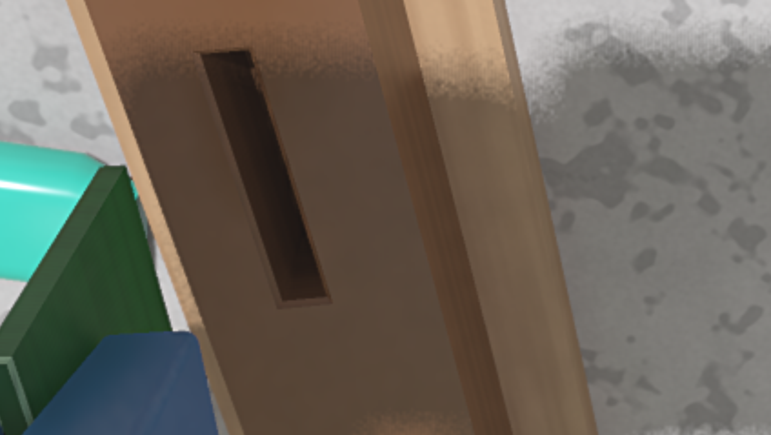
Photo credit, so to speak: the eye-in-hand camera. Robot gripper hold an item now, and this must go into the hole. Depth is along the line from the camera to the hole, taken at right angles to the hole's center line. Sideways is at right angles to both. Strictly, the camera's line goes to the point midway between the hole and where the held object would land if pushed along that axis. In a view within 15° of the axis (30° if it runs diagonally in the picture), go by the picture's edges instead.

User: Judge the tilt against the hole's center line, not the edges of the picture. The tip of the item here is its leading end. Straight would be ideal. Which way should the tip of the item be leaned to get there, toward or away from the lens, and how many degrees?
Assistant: Toward the lens, 4°

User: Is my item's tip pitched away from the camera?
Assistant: Yes.

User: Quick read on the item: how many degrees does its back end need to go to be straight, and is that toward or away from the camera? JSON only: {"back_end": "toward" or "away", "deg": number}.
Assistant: {"back_end": "away", "deg": 4}

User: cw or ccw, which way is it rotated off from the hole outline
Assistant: cw

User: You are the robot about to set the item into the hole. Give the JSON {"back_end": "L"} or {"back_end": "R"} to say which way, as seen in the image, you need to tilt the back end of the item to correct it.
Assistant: {"back_end": "R"}

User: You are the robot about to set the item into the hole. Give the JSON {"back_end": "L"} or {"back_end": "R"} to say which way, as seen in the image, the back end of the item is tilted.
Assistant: {"back_end": "L"}

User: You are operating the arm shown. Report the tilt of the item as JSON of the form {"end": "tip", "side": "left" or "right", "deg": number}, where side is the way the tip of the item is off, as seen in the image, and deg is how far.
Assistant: {"end": "tip", "side": "right", "deg": 2}

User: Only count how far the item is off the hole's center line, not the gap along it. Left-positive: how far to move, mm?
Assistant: -5.5 mm
